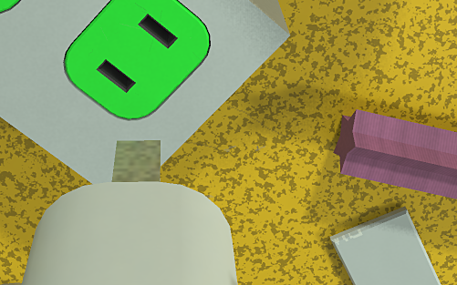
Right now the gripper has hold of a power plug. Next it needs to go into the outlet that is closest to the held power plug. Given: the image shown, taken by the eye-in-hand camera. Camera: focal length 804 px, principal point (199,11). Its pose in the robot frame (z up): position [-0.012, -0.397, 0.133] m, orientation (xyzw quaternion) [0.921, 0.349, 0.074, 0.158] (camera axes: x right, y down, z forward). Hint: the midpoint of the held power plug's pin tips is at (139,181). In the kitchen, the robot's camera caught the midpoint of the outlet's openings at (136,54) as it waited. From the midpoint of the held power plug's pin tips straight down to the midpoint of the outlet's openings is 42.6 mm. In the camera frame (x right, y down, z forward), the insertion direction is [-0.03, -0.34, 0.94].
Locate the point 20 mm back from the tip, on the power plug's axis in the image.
(134,269)
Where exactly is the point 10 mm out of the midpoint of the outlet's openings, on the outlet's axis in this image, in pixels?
(134,75)
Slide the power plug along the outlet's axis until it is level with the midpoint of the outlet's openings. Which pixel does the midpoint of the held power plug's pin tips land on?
(149,65)
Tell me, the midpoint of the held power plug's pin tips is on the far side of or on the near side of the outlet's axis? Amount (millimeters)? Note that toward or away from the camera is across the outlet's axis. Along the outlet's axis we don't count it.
far side, 2 mm
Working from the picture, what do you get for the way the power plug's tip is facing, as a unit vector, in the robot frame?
[-0.01, 0.00, -1.00]
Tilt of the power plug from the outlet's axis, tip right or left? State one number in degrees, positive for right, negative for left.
-1
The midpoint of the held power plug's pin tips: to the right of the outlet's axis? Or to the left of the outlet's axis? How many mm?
right, 3 mm
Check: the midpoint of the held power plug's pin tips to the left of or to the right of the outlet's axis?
right
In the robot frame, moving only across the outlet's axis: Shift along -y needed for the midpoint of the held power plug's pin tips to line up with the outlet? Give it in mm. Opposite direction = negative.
0
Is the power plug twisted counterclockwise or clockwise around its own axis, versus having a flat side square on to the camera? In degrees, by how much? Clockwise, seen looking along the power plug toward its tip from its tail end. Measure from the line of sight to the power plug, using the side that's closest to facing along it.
counterclockwise, 4°
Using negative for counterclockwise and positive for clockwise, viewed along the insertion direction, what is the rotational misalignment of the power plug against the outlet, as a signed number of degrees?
-41°
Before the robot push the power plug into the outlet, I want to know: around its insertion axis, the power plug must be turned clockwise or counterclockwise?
Clockwise
